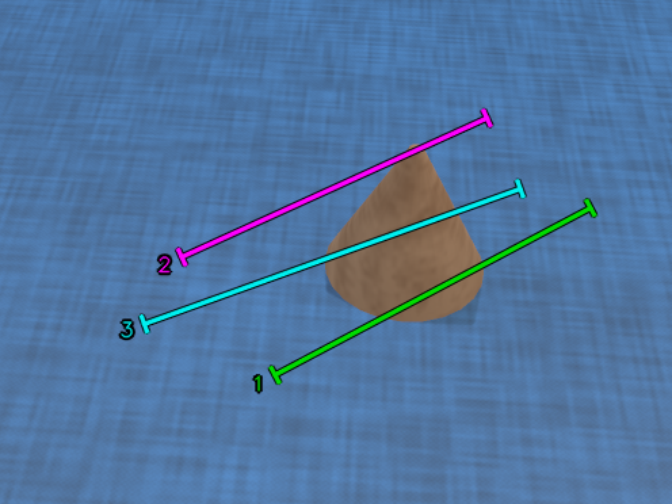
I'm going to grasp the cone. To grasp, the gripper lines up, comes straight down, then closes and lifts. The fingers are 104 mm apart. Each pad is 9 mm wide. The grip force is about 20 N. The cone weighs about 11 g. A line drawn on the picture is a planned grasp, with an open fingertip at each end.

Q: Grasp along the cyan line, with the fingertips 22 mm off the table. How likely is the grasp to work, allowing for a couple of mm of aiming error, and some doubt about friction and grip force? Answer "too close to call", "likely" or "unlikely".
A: unlikely
